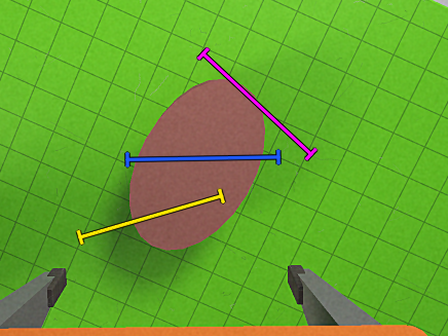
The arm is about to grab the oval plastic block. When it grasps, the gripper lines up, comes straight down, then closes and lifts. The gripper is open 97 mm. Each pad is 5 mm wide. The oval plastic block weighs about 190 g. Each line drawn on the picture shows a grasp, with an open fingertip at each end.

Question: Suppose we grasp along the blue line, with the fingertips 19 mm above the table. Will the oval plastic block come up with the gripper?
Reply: Yes.
